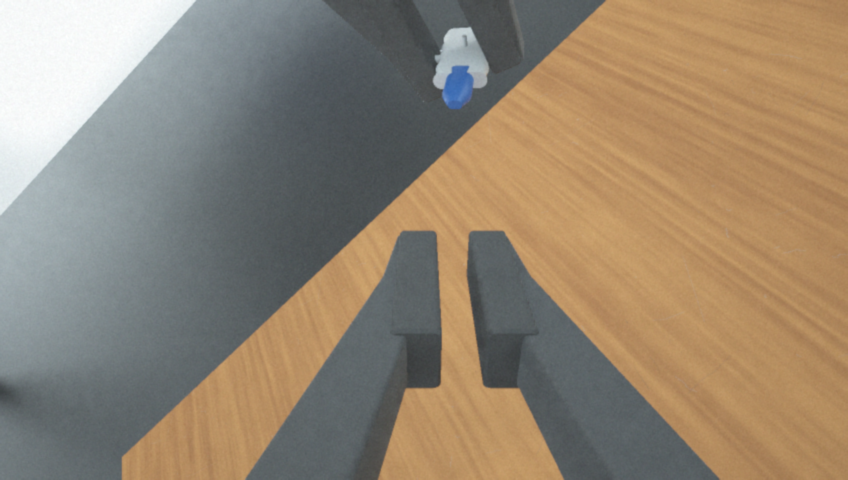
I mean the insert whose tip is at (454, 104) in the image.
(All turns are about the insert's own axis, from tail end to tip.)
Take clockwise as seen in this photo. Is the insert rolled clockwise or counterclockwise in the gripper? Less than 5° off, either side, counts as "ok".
clockwise
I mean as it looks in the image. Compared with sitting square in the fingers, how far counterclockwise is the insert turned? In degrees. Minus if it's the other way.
-22
